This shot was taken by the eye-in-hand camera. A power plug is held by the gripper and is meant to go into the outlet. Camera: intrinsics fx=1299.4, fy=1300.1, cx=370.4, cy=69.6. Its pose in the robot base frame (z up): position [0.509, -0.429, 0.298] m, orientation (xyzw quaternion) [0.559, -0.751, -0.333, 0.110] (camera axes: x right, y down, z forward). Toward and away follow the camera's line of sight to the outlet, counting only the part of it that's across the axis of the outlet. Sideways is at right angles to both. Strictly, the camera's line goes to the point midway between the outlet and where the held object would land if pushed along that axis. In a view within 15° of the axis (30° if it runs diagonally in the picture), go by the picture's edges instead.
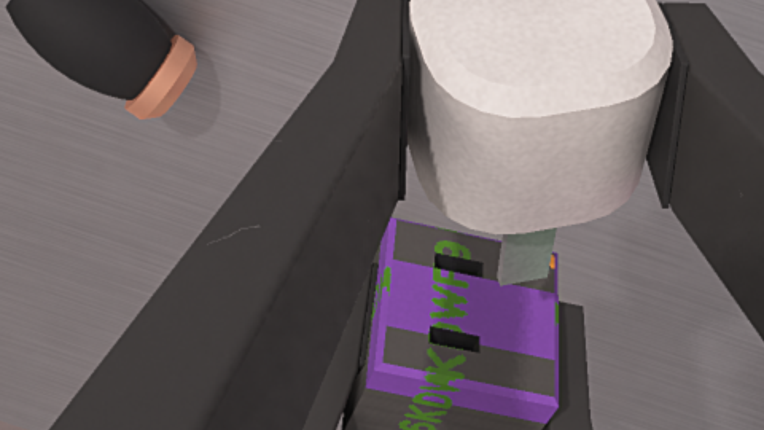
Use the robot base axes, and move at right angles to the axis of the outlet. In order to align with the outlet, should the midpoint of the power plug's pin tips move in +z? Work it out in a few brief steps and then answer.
Move right ≈ -2.0 mm, along [-0.59, -0.77, 0.23]
Move away from the camera ≈ 3.1 mm, along [-0.04, -0.26, -0.97]
z: -2.0 × 0.23 + 3.1 × -0.97 = -3.5 mm
Answer: No

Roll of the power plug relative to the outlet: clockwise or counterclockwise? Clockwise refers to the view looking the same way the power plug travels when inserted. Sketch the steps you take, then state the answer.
Across its tip, its midline runs from [485, 242] to [531, 234]
Matched to the outlet, that would run from [484, 236] to [532, 240]
So it's rolled about 17° counterclockwise
Answer: Counterclockwise

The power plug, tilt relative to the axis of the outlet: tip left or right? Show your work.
Tip at [508, 238]
30 mm back along its center line: [530, 89]
If it were straight, that would be at [587, 98]
The difference has a component of 54.4 px left
At about 8.75 px/mm, that's 54.4 / 8.75 = 6.2 mm
Its tail end leans asin(6.2 / 30) = 12° that way, so its tip points right
Answer: Right

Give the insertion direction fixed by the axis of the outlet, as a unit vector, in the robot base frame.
[-0.80, 0.58, -0.12]

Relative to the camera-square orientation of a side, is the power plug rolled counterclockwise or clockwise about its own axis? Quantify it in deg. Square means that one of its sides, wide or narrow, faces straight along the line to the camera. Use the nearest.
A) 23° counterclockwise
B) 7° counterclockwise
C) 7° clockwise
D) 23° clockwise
A

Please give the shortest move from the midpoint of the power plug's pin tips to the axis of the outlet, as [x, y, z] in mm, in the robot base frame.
[1.0, 0.7, -3.4]

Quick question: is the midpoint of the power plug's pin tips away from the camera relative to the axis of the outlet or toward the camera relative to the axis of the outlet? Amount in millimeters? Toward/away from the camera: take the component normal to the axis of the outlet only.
3.1 mm toward

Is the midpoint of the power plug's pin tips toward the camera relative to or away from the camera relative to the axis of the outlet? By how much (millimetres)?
3.1 mm toward

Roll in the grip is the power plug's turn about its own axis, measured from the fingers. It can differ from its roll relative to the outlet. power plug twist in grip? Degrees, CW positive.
-14°

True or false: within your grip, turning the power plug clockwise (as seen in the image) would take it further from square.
False
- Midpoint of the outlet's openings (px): [456, 301]
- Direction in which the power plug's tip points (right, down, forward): [0.00, 0.67, 0.74]
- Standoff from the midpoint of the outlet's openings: 23.1 mm
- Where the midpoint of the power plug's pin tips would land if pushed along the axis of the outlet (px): [460, 323]
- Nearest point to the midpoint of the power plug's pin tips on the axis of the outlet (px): [504, 215]
